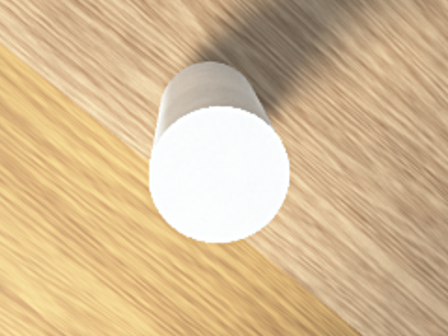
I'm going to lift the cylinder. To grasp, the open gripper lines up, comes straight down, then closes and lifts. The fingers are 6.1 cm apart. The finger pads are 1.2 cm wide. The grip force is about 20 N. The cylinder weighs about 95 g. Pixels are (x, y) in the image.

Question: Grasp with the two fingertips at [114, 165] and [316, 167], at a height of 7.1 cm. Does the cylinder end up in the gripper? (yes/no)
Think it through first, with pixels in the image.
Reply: Way in: clear.
The fingers overlap it by 1.9 cm from their tips.
Width at the pads: 3.8 cm
Once gripped, the pads press on it head-on.
Weight: about 95 g
Center of mass: [212, 138], 0.2 cm horizontally from the middle of where it's gripped
The pads can hold that.
Answer: yes
